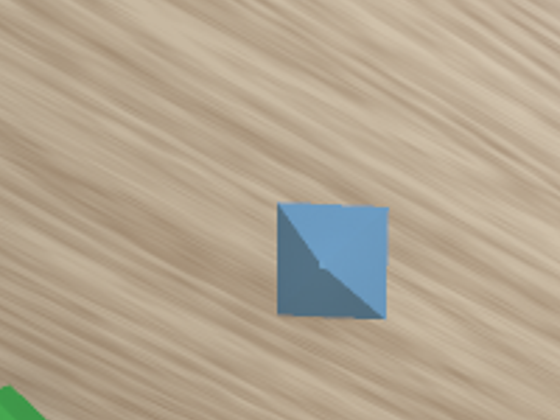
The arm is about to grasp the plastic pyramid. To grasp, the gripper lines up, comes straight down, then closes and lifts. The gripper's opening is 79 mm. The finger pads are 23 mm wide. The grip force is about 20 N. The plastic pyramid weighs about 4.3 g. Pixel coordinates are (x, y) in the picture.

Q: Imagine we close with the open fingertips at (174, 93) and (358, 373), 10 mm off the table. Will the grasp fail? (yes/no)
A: yes
